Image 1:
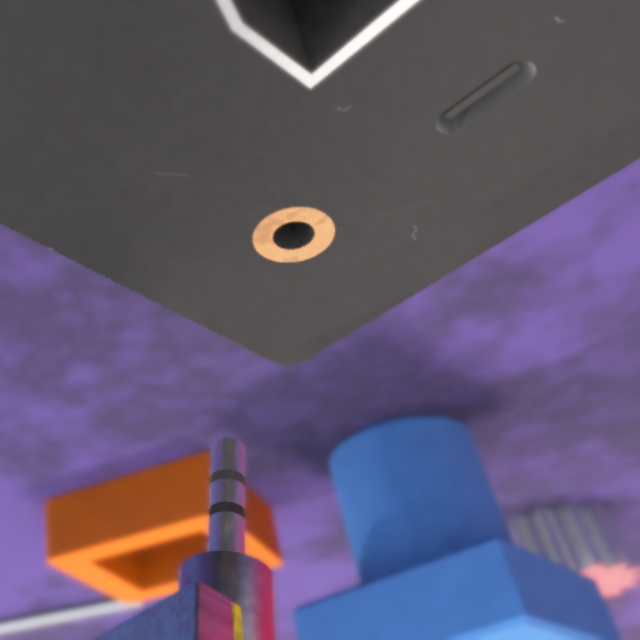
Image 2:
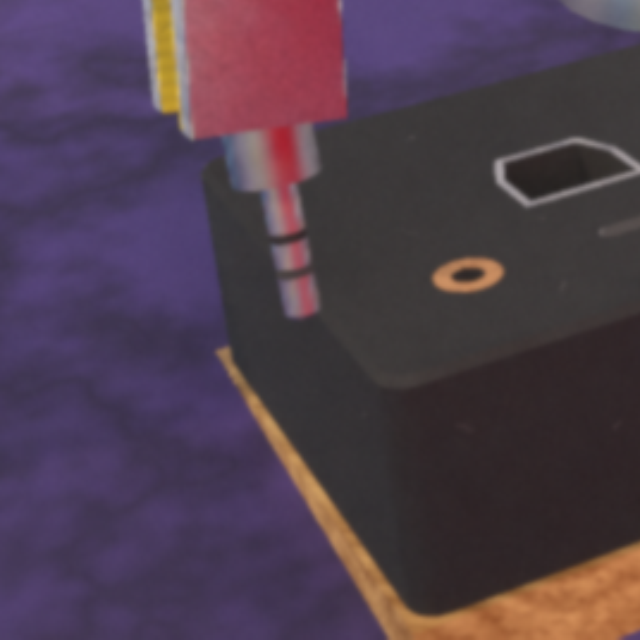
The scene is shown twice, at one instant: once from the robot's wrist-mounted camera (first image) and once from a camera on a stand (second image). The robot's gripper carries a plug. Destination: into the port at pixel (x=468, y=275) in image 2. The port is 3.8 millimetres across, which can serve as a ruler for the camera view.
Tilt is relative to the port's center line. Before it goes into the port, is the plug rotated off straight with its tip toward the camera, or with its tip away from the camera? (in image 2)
It's rotated with its tip toward the camera.
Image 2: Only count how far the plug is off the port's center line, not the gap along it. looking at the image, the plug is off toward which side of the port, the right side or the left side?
the left side
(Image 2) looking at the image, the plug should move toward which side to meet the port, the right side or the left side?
the right side
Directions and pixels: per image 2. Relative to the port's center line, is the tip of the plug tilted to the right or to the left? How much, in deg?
3° right
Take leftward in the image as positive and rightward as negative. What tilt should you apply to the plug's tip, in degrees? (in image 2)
3°
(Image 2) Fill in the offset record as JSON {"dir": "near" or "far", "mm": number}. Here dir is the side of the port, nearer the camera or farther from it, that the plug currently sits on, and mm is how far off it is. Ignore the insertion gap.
{"dir": "near", "mm": 17.7}
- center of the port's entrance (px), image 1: [293, 235]
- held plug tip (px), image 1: [228, 443]
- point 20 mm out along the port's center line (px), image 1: [336, 435]
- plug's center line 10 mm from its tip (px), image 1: [226, 534]
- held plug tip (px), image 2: [304, 315]
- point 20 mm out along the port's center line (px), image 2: [446, 101]
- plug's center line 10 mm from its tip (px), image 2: [284, 216]
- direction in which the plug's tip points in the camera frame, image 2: [0.17, 0.97, 0.16]
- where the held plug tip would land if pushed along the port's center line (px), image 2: [314, 382]
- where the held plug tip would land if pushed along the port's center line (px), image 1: [221, 382]
